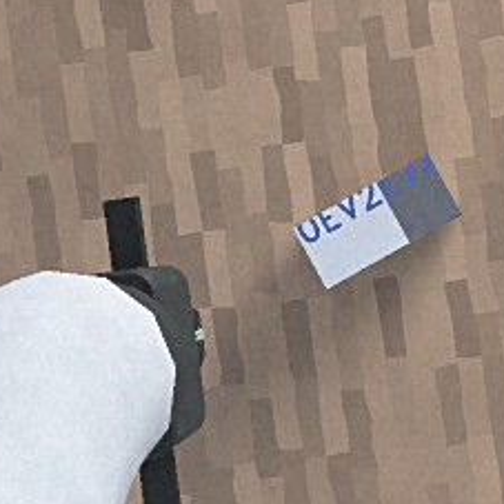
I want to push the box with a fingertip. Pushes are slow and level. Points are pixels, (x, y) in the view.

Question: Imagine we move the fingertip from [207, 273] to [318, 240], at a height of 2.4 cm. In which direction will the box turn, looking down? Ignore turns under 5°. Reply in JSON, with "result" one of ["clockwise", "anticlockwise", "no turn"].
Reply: {"result": "no turn"}
